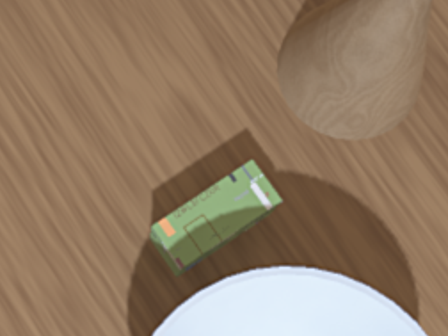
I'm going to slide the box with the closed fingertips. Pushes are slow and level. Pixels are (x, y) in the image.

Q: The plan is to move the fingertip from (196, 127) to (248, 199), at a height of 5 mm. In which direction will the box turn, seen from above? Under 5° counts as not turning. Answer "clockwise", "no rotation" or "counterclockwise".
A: clockwise

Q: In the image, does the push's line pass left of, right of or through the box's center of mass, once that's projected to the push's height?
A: Right of it

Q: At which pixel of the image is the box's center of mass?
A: (213, 220)

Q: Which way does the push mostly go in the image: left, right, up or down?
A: down
